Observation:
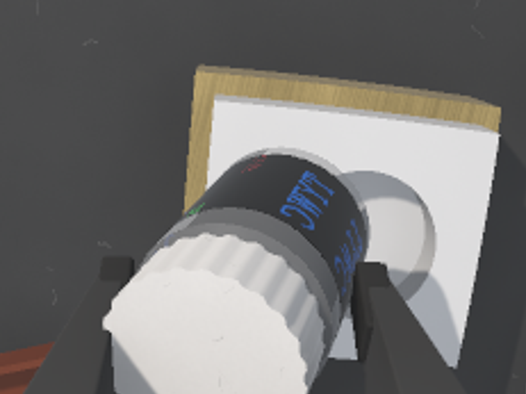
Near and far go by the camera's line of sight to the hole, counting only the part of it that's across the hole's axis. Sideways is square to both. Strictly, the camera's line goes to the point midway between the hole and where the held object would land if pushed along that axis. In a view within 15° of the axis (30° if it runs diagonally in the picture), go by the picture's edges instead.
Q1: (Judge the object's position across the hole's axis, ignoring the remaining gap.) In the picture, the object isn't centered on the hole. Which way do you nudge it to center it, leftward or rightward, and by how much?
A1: Rightward, 12.4 mm

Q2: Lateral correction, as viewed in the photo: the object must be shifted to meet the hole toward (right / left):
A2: Right

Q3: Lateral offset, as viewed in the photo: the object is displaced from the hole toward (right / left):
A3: Left

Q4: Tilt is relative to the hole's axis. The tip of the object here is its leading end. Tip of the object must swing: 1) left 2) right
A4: 1

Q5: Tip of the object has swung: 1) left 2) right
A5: 2

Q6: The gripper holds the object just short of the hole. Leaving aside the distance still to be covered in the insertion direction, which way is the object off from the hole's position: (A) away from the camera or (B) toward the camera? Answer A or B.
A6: B
